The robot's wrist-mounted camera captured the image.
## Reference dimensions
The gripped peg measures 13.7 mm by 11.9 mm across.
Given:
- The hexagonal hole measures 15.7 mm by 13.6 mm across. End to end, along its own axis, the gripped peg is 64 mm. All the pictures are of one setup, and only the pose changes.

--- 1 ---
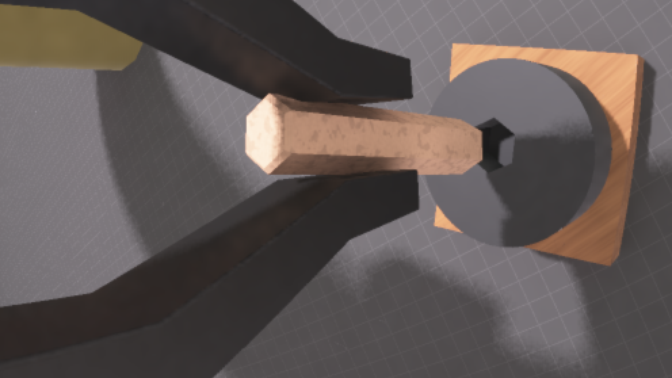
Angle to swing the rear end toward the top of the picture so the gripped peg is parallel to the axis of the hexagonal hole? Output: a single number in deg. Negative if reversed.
-5
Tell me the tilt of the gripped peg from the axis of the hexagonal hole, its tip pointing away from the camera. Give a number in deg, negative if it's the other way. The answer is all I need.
-4
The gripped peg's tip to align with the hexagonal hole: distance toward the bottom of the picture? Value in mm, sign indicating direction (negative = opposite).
0.5
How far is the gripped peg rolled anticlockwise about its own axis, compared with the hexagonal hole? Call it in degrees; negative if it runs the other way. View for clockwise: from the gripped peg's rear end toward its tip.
11
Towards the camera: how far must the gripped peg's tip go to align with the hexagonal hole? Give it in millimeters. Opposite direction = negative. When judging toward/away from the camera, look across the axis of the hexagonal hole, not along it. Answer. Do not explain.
-0.1
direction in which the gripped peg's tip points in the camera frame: [0.72, 0.09, 0.69]

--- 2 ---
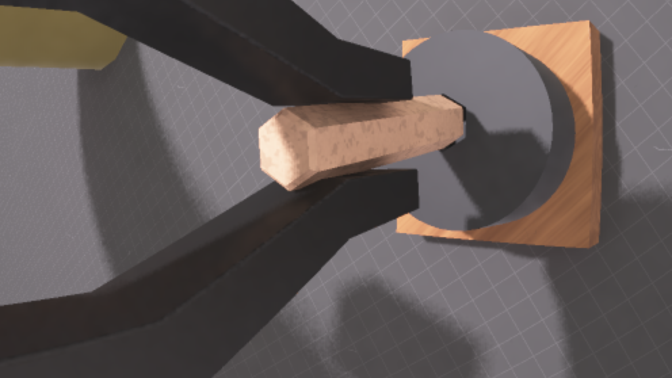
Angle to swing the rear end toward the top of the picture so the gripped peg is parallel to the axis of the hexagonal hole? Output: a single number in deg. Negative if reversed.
8
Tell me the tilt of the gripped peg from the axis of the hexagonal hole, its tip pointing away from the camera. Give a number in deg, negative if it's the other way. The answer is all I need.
6
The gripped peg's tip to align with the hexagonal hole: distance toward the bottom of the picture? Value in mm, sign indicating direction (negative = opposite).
0.4
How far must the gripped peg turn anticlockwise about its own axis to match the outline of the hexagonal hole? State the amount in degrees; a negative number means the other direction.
0
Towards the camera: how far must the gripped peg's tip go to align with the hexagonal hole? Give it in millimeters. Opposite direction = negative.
-1.9
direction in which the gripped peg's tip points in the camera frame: [0.60, -0.05, 0.80]

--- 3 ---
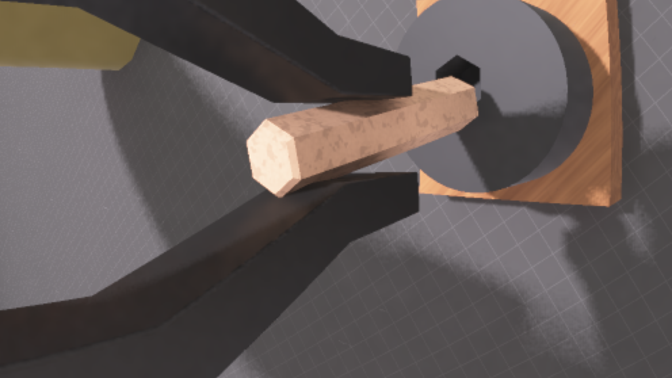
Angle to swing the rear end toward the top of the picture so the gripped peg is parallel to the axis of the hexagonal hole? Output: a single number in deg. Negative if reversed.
9
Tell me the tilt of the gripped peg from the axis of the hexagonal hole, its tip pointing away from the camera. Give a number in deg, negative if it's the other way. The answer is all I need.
1
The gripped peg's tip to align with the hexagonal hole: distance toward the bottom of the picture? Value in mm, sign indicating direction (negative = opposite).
-4.7
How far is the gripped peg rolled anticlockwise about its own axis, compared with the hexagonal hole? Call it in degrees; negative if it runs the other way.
4
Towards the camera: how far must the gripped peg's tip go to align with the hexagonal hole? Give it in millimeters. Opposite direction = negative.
-2.7
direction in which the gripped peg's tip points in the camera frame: [0.69, -0.15, 0.71]

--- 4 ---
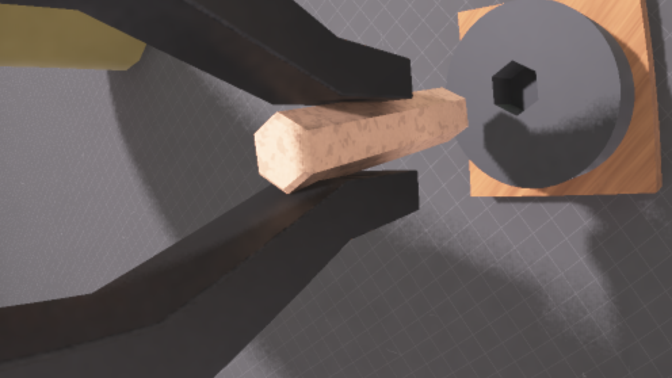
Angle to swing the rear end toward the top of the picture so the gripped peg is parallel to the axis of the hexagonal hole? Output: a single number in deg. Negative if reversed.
5
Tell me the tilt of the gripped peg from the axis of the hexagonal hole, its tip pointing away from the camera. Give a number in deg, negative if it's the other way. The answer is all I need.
4
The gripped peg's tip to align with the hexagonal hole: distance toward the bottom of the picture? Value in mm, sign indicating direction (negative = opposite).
-7.4
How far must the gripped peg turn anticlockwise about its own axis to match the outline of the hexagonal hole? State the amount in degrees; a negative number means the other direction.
0
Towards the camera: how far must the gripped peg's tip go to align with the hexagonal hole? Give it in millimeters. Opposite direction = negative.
10.0
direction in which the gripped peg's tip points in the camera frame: [0.62, -0.09, 0.78]

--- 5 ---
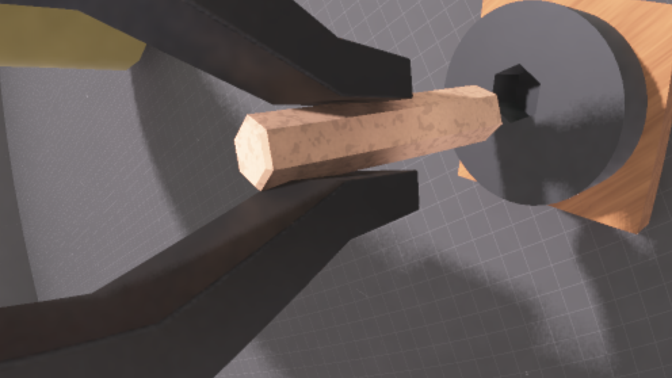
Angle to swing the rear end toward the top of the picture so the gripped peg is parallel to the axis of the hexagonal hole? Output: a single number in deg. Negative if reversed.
3
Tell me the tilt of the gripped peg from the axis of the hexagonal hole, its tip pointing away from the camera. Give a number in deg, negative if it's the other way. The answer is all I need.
-8
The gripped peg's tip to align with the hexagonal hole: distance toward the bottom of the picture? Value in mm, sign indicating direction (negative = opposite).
-4.0
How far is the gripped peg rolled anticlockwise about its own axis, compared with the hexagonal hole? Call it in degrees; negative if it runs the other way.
21
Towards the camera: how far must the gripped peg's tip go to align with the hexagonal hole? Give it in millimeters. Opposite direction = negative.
3.3
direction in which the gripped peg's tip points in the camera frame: [0.83, -0.10, 0.55]

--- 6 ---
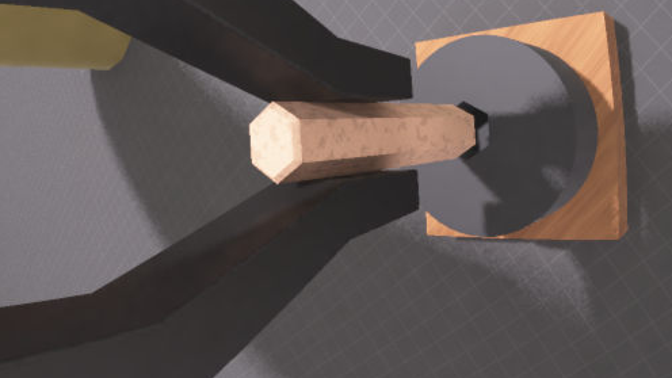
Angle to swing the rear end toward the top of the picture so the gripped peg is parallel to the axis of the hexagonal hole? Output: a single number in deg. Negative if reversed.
0
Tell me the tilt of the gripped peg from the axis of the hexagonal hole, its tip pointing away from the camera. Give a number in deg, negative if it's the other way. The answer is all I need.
0
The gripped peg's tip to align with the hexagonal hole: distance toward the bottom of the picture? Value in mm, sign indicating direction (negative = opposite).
0.0
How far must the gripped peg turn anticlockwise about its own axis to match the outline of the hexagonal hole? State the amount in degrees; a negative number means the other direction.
0
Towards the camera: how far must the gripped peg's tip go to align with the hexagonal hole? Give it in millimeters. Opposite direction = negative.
0.0
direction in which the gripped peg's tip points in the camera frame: [0.67, 0.01, 0.74]

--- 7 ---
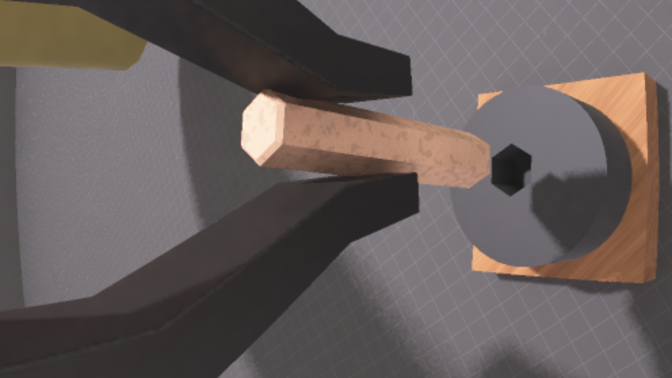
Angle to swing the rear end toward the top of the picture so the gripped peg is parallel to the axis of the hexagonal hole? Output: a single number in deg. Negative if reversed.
0
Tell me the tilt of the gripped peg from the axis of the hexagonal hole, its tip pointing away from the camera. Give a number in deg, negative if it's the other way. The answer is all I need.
0
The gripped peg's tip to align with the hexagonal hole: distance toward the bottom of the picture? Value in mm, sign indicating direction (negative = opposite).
0.9
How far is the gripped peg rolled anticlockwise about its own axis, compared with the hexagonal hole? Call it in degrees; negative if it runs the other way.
1
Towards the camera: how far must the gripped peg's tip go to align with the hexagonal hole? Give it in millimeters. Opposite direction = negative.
-4.6
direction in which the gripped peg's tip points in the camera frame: [0.76, 0.16, 0.62]

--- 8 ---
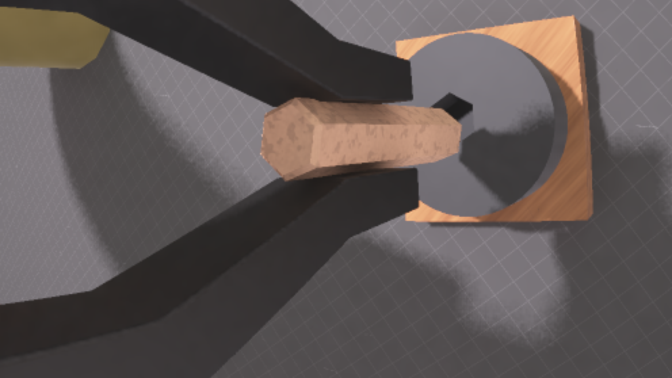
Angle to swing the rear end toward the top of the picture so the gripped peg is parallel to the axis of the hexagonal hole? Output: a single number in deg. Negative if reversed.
0
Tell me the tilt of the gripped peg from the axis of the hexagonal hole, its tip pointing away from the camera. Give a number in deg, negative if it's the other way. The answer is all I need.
0
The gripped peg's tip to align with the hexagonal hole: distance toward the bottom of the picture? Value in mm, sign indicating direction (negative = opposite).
-4.2
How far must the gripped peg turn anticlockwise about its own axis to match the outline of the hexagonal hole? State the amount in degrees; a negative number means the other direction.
12
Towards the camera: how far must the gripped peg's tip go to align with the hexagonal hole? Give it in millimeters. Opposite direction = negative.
-3.5
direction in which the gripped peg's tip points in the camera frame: [0.58, 0.04, 0.82]
